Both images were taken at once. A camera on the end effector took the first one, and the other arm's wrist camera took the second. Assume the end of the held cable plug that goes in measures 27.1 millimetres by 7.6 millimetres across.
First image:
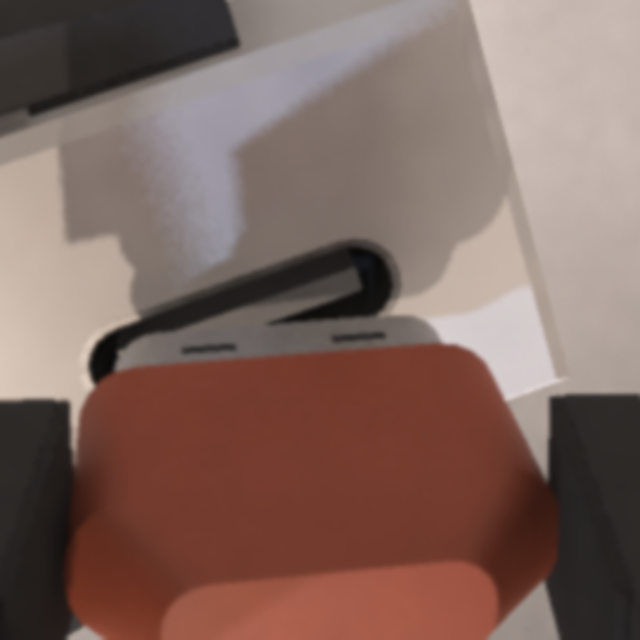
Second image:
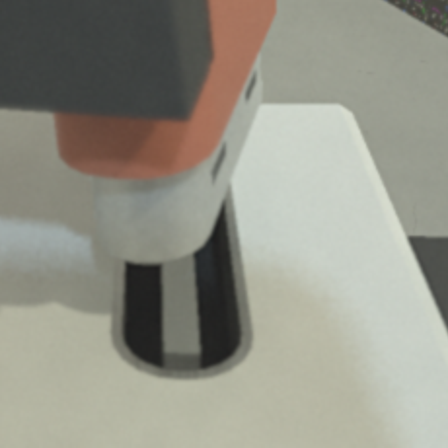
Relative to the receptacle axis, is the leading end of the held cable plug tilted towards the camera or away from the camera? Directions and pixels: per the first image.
Away
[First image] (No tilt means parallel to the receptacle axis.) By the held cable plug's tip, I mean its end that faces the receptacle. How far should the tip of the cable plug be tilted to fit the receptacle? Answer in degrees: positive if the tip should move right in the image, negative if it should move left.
-2°
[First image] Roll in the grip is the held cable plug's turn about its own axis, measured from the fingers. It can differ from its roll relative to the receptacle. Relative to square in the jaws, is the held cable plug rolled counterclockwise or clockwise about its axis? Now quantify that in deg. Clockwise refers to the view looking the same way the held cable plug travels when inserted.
0°
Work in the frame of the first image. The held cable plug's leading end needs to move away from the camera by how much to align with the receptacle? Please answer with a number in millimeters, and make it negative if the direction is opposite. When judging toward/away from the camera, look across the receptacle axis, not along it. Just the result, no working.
-0.6
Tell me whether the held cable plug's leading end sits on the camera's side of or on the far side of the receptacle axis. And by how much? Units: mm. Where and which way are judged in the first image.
0.6 mm to the far side
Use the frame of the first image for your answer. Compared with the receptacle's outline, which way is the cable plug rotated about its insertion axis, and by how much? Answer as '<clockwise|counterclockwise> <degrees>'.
clockwise 16
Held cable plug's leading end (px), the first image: [280, 365]
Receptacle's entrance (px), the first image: [242, 325]
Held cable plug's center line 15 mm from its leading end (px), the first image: [303, 477]
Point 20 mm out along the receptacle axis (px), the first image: [277, 484]
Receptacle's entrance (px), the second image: [178, 247]
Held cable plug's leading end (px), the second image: [189, 158]
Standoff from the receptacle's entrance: 6.0 mm
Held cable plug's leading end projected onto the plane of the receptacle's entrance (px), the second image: [188, 230]
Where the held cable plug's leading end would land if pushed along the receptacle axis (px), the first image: [270, 324]
